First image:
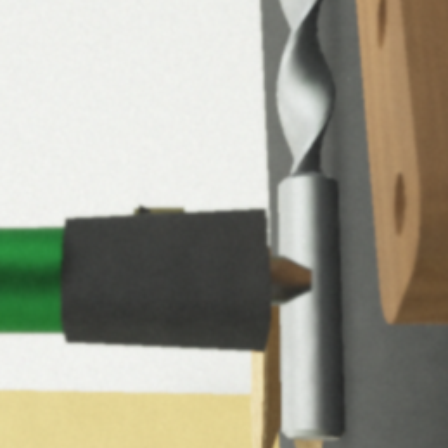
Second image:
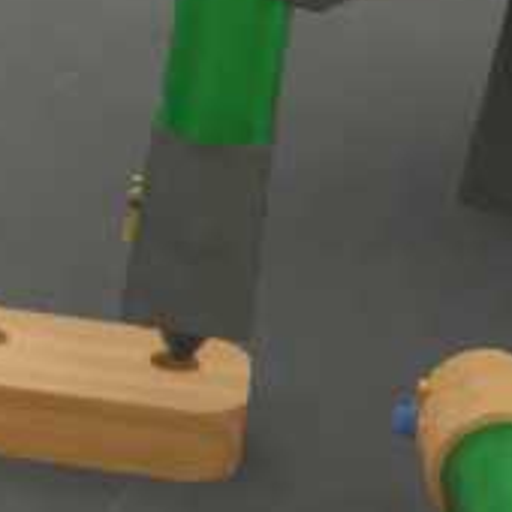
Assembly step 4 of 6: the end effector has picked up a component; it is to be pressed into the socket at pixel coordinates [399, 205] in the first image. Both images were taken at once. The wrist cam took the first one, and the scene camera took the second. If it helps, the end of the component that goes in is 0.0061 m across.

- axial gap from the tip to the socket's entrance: 7 mm

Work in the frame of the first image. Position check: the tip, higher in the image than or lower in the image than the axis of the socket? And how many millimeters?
8 mm lower

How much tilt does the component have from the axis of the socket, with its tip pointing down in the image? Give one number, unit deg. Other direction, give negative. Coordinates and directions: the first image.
0
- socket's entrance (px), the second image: (175, 361)
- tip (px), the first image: (310, 280)
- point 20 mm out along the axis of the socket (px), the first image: (200, 209)
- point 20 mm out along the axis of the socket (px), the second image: (194, 215)

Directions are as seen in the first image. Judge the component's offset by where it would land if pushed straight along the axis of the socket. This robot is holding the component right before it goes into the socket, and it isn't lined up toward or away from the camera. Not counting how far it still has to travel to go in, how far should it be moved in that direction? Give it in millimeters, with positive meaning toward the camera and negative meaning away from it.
+13 mm

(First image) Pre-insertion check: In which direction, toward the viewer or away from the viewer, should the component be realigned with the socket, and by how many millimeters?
Toward the viewer, 13 mm
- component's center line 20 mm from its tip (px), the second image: (203, 200)

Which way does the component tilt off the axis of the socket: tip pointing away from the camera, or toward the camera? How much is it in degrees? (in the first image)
3° away

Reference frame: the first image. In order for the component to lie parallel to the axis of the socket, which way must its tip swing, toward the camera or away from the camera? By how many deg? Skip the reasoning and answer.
3° toward
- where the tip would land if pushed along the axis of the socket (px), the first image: (377, 279)
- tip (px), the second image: (180, 357)
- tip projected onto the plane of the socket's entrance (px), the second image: (172, 412)

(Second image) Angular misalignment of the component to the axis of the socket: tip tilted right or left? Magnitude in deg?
1° left

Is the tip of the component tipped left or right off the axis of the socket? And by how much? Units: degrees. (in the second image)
1° left

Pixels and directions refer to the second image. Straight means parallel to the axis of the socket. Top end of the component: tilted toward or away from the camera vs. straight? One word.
away
